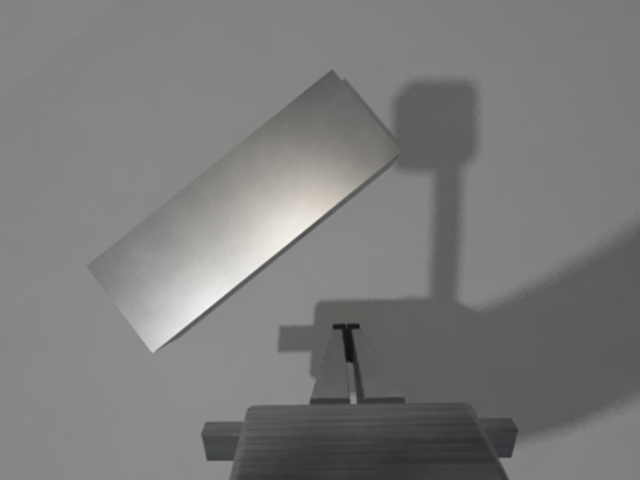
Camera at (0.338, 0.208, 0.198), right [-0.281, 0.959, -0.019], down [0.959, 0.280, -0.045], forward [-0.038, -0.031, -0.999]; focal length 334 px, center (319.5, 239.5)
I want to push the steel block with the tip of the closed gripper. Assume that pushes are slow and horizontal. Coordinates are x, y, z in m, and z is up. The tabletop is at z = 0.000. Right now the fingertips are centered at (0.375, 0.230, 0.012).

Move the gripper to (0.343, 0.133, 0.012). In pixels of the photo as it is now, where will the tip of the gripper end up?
(196, 225)

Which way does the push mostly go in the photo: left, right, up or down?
left

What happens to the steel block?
It slides, and turns clockwise by about 30° (seen from above).
